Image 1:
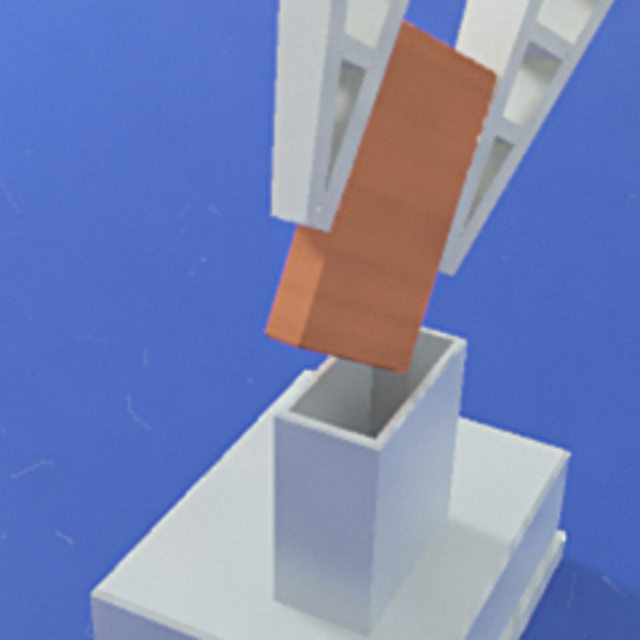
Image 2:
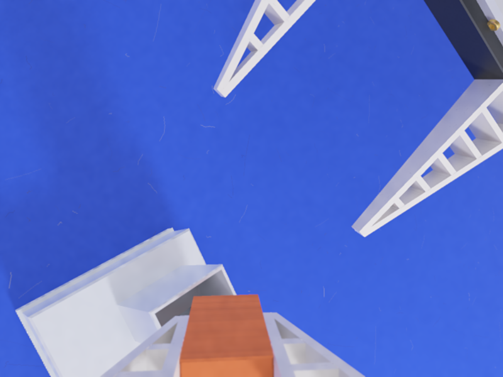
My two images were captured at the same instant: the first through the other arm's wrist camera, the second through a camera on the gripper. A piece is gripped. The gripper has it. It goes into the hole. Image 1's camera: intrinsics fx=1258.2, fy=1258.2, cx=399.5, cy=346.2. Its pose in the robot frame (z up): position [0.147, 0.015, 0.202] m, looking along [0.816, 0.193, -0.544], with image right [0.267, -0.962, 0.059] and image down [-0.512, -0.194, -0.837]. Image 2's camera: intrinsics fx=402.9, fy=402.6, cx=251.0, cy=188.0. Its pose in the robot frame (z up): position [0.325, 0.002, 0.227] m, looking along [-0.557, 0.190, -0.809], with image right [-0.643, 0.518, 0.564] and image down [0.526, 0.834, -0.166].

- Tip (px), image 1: (337, 356)
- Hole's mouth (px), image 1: (375, 374)
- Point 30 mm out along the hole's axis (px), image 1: (387, 173)
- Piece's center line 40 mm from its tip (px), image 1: (427, 61)
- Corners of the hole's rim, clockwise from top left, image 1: (375, 316), (455, 340), (375, 440), (286, 411)
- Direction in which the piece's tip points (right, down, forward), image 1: [-0.29, 0.96, 0.03]
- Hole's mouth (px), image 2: (198, 307)
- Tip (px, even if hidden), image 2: (226, 304)
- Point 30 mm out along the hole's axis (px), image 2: (250, 315)
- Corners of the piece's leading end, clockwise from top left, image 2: (195, 297), (256, 295), (256, 312), (195, 314)
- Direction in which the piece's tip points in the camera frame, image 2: [-0.07, -0.06, 1.00]
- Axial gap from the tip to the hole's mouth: 5.8 mm
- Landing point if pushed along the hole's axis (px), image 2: (217, 303)
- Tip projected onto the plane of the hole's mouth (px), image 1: (336, 392)
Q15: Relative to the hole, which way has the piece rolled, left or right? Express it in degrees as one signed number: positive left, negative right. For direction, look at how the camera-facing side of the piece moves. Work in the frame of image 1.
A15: 24
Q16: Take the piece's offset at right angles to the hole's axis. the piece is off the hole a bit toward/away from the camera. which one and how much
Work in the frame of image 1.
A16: toward, 4.8 mm
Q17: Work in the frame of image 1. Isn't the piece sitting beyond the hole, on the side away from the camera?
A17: No
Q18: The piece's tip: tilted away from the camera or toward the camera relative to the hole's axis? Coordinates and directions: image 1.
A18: Toward
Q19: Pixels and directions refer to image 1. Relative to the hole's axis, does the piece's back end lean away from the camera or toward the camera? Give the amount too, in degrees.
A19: Away, 31°
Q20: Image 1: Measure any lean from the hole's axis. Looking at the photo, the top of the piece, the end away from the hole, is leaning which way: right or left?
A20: right
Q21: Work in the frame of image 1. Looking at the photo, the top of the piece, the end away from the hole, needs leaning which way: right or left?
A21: left
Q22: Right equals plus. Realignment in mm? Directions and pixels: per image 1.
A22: 5.2 mm
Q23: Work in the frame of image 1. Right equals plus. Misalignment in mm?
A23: -5.2 mm
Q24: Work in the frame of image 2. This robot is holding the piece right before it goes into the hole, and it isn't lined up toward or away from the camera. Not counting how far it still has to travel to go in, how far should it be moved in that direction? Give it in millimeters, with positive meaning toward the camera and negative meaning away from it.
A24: +6.7 mm
